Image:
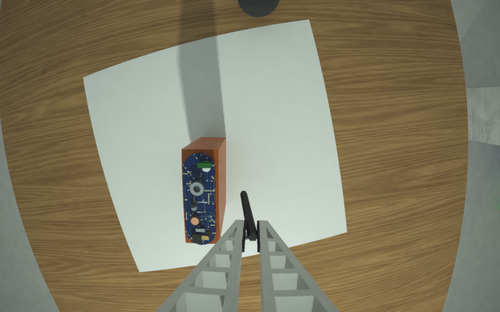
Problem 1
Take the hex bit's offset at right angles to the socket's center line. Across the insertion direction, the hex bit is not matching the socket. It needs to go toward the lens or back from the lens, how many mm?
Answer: Back from the lens, 10.2 mm.

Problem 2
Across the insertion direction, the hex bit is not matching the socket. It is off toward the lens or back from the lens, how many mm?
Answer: Toward the lens, 10.2 mm.

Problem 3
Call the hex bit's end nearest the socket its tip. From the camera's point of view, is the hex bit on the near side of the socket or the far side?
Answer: The near side.

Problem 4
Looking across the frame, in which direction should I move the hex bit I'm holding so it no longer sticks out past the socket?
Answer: To the left.

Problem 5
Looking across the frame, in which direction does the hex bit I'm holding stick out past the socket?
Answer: To the right.

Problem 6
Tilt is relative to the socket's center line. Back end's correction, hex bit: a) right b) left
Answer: b

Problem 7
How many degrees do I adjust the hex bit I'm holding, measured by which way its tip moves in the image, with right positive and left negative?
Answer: 3.0°

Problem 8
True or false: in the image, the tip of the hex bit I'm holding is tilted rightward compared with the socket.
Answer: False
